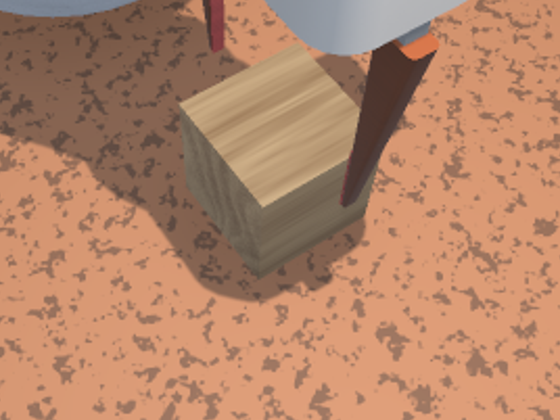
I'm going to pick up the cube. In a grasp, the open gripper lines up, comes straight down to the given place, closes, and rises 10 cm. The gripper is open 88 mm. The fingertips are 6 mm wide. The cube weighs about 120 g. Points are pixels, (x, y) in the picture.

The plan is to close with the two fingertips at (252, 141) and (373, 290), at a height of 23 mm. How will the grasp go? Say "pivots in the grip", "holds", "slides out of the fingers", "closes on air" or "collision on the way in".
collision on the way in
